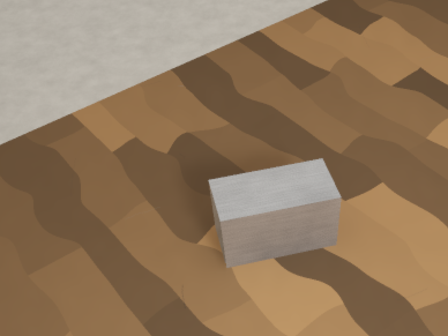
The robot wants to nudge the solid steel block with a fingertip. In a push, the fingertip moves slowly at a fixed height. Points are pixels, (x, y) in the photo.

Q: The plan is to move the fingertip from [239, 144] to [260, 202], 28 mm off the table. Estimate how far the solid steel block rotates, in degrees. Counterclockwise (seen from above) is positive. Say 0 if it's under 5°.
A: 36
